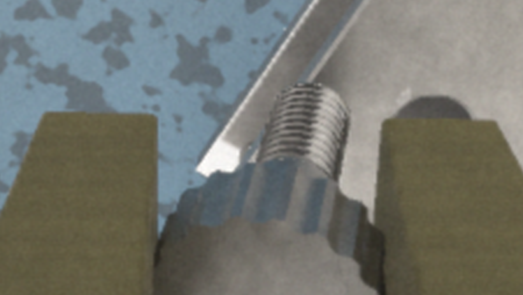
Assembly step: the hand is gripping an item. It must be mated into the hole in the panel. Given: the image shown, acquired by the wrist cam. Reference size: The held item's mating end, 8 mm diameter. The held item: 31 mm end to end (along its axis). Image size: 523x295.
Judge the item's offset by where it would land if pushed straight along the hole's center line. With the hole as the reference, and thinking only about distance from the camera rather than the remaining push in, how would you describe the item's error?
Closer to the camera than the target
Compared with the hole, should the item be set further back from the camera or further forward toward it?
Further back
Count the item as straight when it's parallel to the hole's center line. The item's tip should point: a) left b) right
a
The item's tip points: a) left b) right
b
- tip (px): (311, 115)
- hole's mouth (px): (433, 134)
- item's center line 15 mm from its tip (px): (289, 202)
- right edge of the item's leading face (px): (349, 114)
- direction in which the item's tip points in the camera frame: [0.19, -0.46, 0.87]
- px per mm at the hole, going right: 10.1
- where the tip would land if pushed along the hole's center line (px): (310, 104)
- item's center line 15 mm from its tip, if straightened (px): (311, 201)
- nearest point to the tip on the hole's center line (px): (434, 145)
